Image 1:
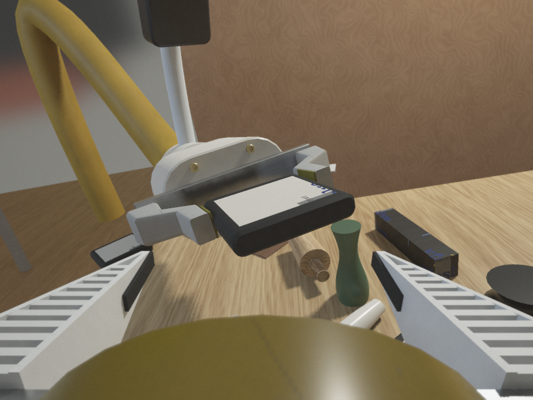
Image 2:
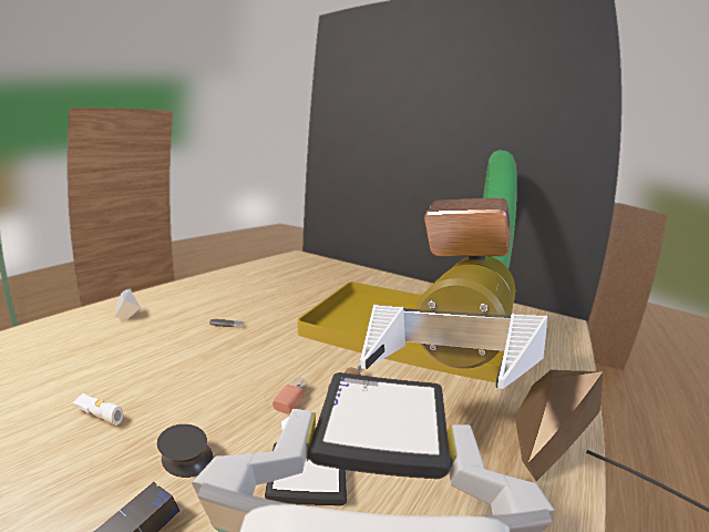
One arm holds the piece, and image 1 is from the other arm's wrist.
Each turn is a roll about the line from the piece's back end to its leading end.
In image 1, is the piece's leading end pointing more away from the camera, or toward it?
Toward
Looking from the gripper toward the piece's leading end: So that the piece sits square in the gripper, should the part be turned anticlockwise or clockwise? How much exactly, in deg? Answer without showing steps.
Clockwise, 2°
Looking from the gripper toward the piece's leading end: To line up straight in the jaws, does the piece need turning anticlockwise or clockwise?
Clockwise
